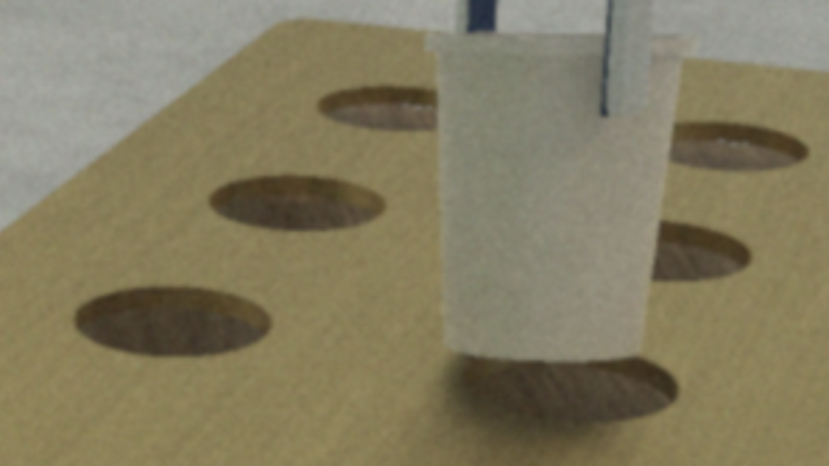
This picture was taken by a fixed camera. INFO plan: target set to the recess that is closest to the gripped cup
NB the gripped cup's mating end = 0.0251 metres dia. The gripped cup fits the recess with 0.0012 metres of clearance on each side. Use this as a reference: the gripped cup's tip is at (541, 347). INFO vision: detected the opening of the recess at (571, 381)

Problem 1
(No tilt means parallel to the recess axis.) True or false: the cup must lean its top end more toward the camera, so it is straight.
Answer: True
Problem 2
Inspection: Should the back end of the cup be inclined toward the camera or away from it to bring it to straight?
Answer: The back end should be inclined 14° toward the camera.
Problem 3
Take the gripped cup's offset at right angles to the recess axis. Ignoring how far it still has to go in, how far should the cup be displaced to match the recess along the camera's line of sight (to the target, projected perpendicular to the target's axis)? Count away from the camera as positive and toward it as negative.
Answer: -3.0 mm
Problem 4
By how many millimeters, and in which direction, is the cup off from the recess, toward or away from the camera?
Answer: 3.0 mm away from the camera
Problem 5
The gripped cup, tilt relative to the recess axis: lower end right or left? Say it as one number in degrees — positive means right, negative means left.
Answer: 3
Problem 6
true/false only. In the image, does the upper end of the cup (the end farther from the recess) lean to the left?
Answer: true
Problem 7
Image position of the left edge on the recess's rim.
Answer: (464, 372)
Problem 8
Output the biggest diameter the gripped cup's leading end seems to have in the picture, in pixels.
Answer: 195
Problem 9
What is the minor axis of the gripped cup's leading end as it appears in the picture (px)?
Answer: 25
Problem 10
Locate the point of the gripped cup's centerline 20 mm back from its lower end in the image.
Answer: (550, 192)
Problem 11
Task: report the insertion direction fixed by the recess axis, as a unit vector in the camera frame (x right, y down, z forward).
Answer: [0.01, 0.88, 0.47]
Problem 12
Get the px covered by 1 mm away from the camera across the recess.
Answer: 2.9
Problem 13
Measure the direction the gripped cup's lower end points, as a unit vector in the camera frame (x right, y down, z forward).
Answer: [0.00, 0.97, 0.24]
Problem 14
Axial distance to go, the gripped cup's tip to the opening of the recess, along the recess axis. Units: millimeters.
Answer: 3.2 mm
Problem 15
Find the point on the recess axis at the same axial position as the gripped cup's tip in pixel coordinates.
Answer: (573, 358)
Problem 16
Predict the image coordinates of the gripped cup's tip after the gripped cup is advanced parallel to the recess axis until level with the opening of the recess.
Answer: (538, 369)
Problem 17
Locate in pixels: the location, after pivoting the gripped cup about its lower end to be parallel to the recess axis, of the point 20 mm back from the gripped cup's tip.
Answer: (556, 200)
